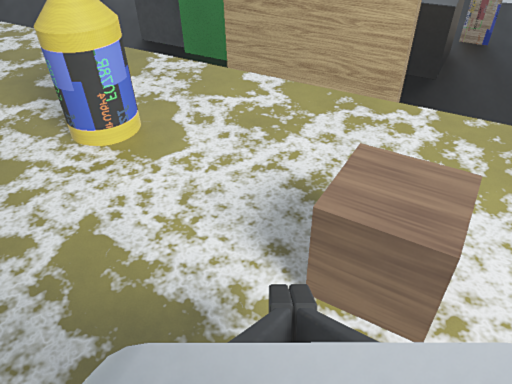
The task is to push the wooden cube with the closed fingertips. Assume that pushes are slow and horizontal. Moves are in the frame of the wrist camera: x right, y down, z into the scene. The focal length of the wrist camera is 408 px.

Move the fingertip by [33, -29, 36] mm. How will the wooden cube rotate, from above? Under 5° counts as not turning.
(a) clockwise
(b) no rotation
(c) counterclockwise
a

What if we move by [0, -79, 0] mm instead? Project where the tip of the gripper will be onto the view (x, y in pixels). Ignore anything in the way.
[288, 119]

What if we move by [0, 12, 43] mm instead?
[281, 315]

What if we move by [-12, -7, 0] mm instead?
[258, 299]

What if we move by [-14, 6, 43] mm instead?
[253, 303]
